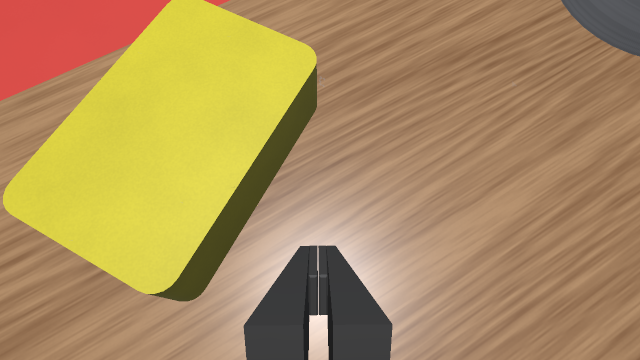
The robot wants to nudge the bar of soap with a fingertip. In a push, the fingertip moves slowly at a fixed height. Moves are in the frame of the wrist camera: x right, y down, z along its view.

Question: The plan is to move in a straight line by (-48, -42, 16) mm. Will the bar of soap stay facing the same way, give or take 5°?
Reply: Yes.
